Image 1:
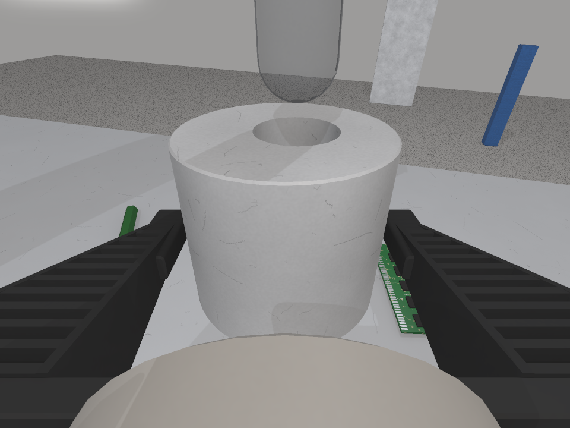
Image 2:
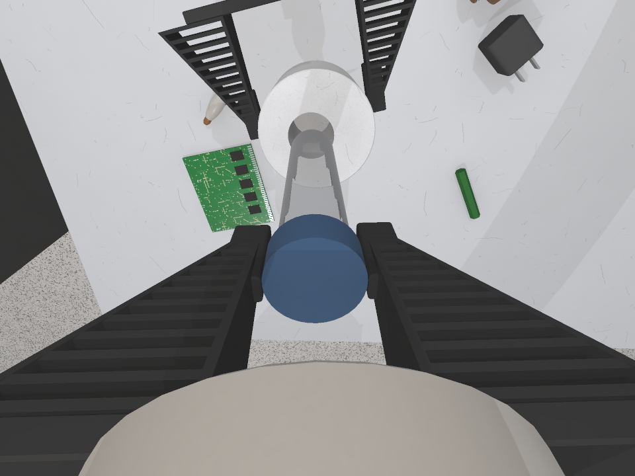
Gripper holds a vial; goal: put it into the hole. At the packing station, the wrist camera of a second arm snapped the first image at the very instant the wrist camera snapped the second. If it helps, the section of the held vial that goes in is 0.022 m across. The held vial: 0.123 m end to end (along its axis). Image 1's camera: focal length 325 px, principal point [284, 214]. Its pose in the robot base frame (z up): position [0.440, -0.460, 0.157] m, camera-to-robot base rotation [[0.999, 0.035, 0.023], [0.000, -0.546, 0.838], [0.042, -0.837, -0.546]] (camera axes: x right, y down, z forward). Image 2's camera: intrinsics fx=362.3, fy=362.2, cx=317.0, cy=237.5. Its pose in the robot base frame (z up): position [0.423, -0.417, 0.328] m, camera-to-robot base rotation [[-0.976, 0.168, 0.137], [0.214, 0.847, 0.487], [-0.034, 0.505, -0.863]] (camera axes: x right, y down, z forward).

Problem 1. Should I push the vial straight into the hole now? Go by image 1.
Not yet. Move the vial 3.2 mm toward the camera. Then push it straight in.

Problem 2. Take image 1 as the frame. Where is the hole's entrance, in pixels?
[296, 130]

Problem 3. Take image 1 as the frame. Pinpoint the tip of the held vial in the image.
[297, 101]

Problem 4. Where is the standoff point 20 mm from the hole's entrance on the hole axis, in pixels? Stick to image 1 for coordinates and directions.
[298, 54]

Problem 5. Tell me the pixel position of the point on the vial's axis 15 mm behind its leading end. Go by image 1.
[298, 42]

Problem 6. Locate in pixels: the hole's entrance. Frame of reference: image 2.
[311, 136]

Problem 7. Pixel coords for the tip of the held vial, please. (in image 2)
[311, 145]

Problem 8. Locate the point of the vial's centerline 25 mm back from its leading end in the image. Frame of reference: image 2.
[312, 160]

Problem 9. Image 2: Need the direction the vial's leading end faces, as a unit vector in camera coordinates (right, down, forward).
[-0.02, -0.50, 0.87]

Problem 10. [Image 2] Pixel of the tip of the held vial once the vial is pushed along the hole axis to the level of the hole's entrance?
[311, 141]

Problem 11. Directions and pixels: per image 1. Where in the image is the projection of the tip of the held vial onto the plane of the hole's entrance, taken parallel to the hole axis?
[297, 126]
